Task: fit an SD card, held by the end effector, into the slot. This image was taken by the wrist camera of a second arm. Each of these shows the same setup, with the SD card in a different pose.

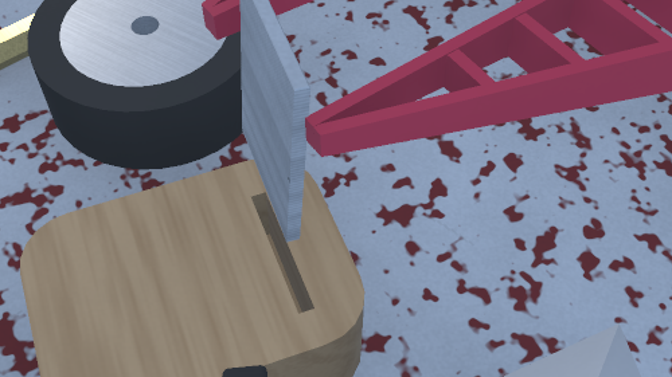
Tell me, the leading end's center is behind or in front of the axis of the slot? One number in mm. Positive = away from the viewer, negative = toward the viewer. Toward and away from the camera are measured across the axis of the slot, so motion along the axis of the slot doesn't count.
6

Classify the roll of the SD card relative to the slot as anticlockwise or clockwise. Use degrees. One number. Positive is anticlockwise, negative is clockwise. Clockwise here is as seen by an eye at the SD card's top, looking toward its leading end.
-1

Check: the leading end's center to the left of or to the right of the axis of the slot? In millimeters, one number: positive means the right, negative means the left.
-1
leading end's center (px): (269, 182)
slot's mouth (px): (281, 250)
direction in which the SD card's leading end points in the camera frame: [-0.05, 0.60, 0.80]

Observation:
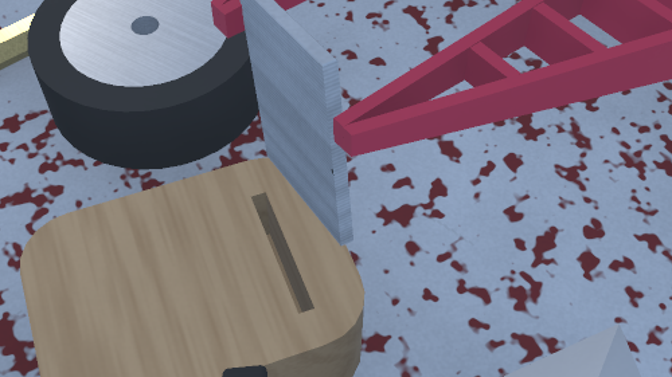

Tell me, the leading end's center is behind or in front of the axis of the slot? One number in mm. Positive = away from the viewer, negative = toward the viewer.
2

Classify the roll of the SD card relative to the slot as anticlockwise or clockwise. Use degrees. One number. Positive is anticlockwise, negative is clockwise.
9

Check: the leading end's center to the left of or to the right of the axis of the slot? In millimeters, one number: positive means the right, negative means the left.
5
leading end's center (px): (308, 196)
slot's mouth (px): (281, 250)
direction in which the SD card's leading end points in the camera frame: [0.10, 0.70, 0.71]

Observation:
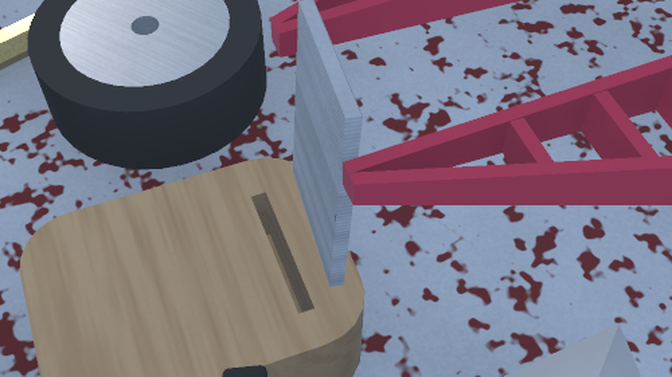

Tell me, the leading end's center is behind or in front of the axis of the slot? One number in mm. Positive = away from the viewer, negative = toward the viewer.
-4

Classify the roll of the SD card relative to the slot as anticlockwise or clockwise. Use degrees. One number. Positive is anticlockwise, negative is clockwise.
-7

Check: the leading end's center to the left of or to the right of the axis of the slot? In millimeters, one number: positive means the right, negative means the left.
6
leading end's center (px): (316, 225)
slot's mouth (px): (281, 250)
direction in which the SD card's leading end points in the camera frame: [-0.04, 0.67, 0.74]

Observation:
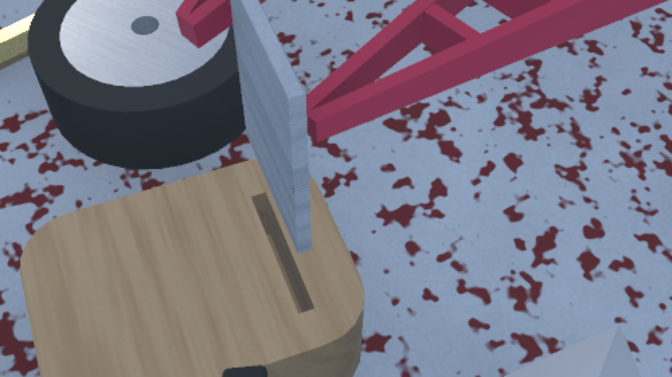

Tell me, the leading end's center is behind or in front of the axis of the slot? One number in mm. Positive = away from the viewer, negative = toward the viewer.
0

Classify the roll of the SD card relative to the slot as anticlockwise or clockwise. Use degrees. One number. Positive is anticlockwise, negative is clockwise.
0

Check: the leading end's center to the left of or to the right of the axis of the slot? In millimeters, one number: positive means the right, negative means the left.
0
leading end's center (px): (277, 190)
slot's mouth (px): (281, 250)
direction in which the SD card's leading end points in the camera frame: [0.02, 0.58, 0.81]

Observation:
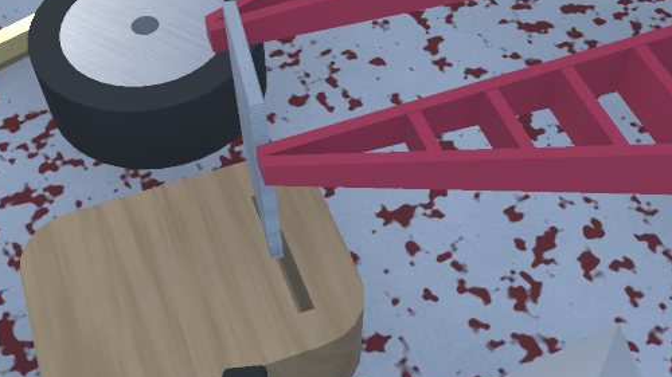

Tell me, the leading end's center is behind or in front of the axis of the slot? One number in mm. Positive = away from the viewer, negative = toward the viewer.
7

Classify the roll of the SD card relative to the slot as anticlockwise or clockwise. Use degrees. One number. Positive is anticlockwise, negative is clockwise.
-7

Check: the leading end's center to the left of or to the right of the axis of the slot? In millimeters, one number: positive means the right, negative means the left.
-2
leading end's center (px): (263, 204)
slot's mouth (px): (281, 250)
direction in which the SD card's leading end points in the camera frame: [0.06, 0.66, 0.75]

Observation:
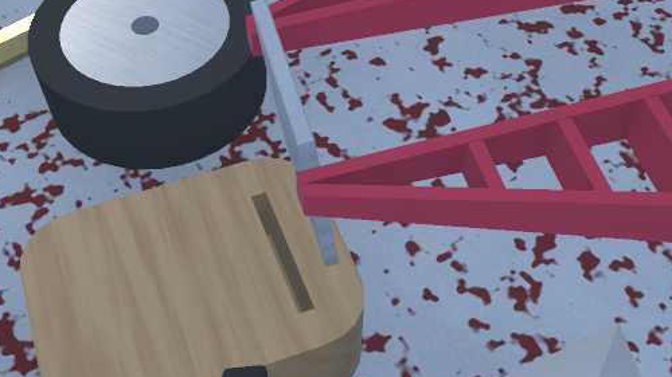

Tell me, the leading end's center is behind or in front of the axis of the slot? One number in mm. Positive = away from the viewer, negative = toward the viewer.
1

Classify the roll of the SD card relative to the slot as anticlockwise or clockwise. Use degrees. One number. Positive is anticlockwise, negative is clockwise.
-5

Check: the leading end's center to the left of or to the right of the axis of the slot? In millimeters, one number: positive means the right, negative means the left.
5
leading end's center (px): (311, 200)
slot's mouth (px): (281, 250)
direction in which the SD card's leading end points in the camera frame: [0.12, 0.49, 0.86]

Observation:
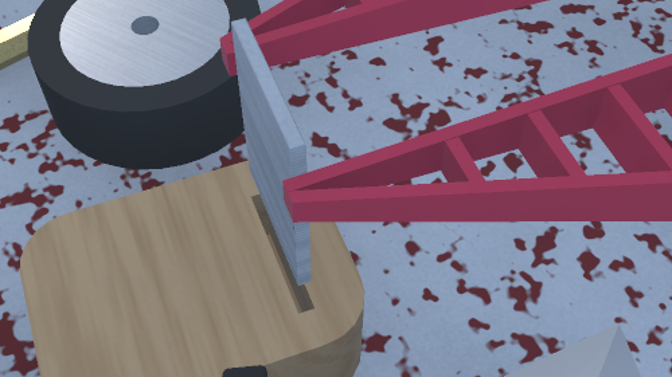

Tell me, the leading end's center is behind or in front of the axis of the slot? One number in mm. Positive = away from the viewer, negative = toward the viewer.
0

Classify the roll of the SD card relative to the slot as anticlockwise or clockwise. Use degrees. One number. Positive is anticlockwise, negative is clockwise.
0

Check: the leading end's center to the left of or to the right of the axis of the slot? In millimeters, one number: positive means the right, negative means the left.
0
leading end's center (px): (278, 223)
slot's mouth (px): (281, 250)
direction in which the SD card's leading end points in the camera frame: [0.02, 0.58, 0.82]

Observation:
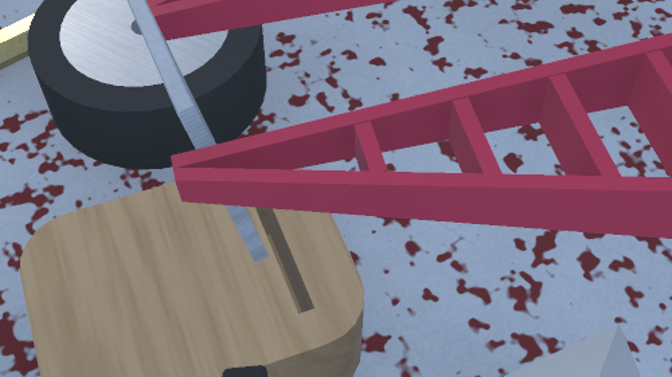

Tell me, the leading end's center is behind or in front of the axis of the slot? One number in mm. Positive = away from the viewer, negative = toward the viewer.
-2

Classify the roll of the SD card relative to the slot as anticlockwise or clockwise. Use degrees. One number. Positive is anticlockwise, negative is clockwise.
2

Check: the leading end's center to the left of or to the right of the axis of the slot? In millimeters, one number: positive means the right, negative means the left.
-6
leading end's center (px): (234, 200)
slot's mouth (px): (281, 250)
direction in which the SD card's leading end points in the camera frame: [0.22, 0.55, 0.80]
